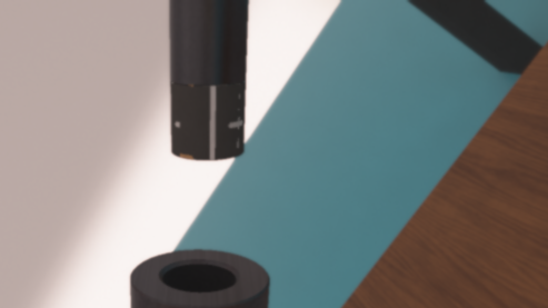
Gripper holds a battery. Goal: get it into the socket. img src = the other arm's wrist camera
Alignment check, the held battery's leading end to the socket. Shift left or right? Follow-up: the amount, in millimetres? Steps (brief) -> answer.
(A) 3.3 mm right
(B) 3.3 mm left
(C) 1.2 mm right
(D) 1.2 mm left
Tip at [207, 153], socket at [199, 275]
Gap along the axis ≈ 23.8 mm
Pushed straight in, it lands at [205, 265]
Its miss has a component of 5.8 px right
Scale that way ≈ 4.87 px/mm
Offset = 5.8 / 4.87 = 1.2 mm
Answer: D
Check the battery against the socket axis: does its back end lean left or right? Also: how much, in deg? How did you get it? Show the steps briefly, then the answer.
Tip at [207, 153]
20 mm back along its center line: [208, 44]
If it were straight, that would be at [209, 44]
The difference has a component of 0.9 px left
At about 5.5 px/mm, that's 0.9 / 5.5 = 0.2 mm
Its back end leans asin(0.2 / 20) = 1° that way, so its tip points right
Answer: 1° left
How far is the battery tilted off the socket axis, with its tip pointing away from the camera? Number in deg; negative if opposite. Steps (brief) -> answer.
Tip at [207, 153]
20 mm back along its center line: [208, 44]
If it were straight, that would be at [209, 44]
The difference has a component of 0.2 px away from the camera
At about 0.59 px/mm, that's 0.2 / 0.59 = 0.3 mm
Its back end leans asin(0.3 / 20) = 1° that way, so its tip points towards the camera
Answer: -1
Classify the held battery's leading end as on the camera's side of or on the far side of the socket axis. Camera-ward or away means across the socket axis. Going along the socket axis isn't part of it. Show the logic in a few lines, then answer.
Tip at [207, 153], socket at [199, 275]
Gap along the axis ≈ 23.8 mm
Pushed straight in, it lands at [205, 265]
Its miss has a component of 9.4 px away from the camera
Scale that way ≈ 1.97 px/mm
Offset = 9.4 / 1.97 = 4.8 mm
Answer: Far side
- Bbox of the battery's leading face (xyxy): [170, 144, 244, 162]
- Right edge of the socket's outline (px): [236, 275]
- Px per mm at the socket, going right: 4.9
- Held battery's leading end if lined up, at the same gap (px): [200, 159]
